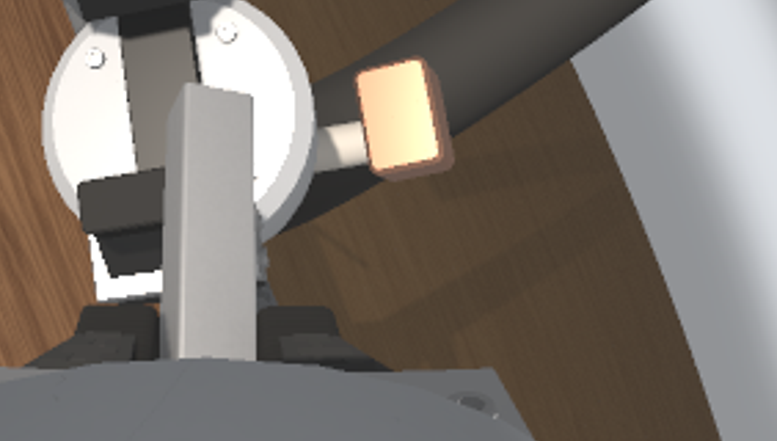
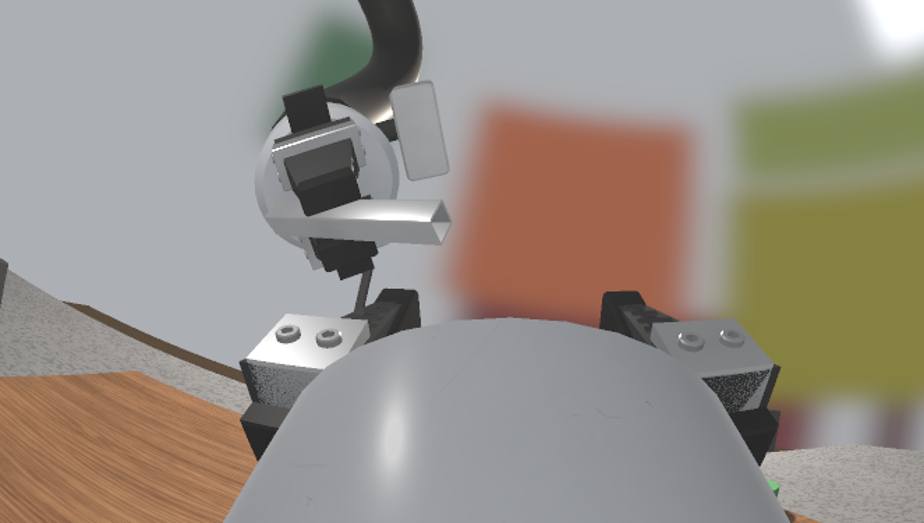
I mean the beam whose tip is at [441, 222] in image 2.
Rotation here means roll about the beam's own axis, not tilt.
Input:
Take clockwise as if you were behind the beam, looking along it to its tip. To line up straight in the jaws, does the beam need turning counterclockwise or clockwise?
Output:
Counterclockwise
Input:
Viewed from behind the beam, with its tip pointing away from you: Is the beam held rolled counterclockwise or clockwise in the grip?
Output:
Clockwise
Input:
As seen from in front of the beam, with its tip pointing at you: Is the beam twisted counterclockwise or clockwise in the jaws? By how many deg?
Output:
17 degrees counterclockwise
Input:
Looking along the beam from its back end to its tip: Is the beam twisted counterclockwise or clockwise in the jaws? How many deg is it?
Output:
17 degrees clockwise
